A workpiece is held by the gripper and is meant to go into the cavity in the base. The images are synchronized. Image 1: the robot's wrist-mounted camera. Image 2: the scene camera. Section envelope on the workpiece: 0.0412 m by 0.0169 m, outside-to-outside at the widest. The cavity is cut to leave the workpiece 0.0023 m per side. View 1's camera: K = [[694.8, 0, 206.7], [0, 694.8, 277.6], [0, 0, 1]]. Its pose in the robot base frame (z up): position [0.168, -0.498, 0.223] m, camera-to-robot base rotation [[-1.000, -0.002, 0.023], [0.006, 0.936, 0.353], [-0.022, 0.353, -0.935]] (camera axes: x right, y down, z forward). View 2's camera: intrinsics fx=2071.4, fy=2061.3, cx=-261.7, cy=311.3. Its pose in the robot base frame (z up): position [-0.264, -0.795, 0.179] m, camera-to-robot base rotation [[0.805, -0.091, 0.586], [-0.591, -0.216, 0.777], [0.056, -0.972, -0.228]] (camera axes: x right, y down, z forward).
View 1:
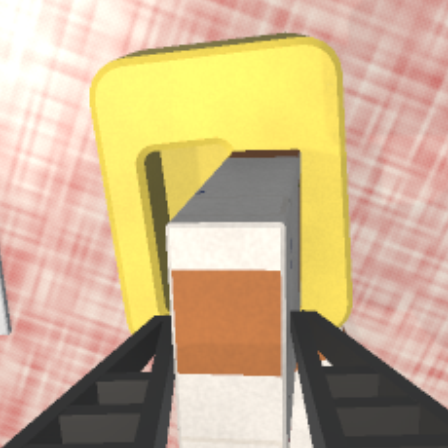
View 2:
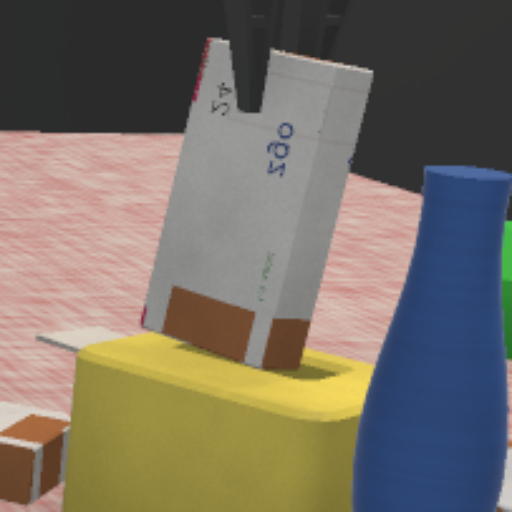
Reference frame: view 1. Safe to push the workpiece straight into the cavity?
No. Swing the workpiece's rear end 7° right and 3° away from the camera, pivoting on its tip. Roll it 4° counterclockwise, as seen from its rear end. Shift the workpiece 18.7 mm left and 2.0 mm away from the camera. Then guide it straight in.
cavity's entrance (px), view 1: (195, 235)
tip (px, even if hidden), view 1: (267, 231)
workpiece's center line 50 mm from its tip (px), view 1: (247, 294)
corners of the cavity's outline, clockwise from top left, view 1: (141, 153), (226, 144), (244, 311), (166, 318)
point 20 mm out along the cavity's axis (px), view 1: (191, 260)
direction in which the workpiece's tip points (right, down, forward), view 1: [0.15, -0.30, 0.94]
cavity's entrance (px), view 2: (254, 355)
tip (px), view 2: (217, 348)
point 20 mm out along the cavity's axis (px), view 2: (262, 283)
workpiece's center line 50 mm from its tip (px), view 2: (262, 164)
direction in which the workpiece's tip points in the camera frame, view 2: [-0.19, 0.96, 0.19]
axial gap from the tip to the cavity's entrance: 4.4 mm
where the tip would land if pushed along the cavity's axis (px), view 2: (215, 364)
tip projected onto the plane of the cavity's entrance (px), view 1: (266, 226)
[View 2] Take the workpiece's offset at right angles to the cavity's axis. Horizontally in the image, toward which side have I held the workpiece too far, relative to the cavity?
The left.
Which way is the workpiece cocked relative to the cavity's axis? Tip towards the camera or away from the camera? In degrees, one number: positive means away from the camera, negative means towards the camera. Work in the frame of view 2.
-4
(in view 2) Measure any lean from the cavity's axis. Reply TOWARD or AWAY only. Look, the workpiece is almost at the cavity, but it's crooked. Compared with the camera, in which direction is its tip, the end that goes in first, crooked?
TOWARD
